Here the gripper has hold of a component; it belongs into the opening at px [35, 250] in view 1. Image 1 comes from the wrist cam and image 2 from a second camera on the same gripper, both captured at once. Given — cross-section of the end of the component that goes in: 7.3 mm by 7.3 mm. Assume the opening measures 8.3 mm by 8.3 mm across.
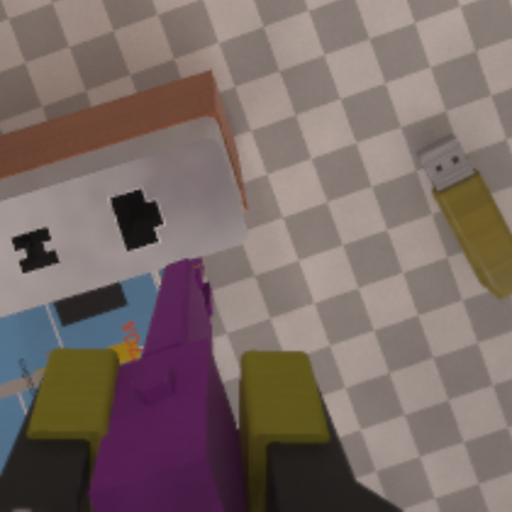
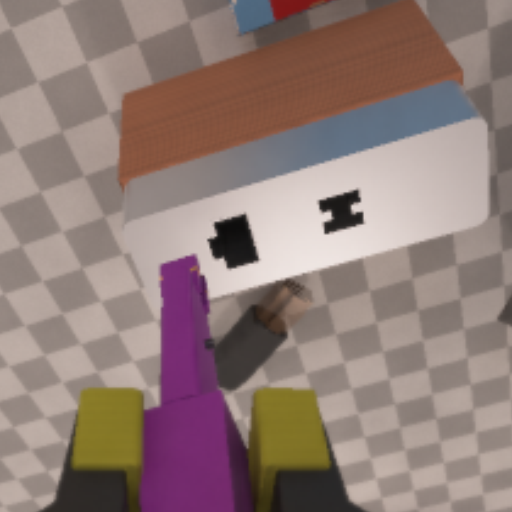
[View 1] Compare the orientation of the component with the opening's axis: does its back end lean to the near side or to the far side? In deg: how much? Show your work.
If it were straight, the component would be seen about 27° from end-on
It's seen about 24° from end-on
Its back end leans 27 - 24 = 3° to the near side, so its tip points to the far side
Answer: 3 degrees to the near side
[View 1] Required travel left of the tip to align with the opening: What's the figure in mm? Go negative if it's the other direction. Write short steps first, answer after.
Tip at (188,279), opening at (35,250)
Gap along the axis ≈ 17.2 mm
Pushed straight in, it lands at (189,240)
Its miss has a component of 147.6 px right
Scale that way ≈ 4.67 px/mm
Offset = 147.6 / 4.67 = 31.6 mm
Answer: 31.6
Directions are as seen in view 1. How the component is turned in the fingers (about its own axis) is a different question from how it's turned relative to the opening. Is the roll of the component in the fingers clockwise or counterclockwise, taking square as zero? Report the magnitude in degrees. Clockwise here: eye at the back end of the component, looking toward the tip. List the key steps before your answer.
Across its tip, its midline runs from (170,285) to (207,273)
Square in the fingers, that would run from (169,278) to (208,279)
So it's rolled about 19° counterclockwise
Answer: 19 degrees counterclockwise
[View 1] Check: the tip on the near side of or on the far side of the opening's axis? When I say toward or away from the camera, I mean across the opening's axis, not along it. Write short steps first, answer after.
View 1: tip at (188,279), opening at (35,250)
View 2: tip at (183,272), opening at (341,212)
Let g be the gap along the axis, d the offset away from view 1's camera, and s the offset to the right in view 1
s ≈ 31.6 mm
In view 1 it looks -6.7 mm out along the axis: 0.45 g + 0.87 d - 0.17 s = -6.7
In view 2 it looks 0.0 mm out along the axis: 0.54 g - 0.67 d - 0.51 s = 0.0
Solving: g = 17.0 mm, d = -10.3 mm
Answer: near side
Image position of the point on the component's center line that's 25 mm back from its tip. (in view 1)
(184,347)
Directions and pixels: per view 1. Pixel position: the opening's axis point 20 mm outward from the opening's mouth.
(12,297)
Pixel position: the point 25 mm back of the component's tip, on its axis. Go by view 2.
(190,364)
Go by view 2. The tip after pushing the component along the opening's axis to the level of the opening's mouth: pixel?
(181,224)
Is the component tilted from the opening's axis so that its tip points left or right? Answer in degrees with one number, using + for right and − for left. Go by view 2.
0
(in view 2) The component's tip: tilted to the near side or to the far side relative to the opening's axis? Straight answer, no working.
near side
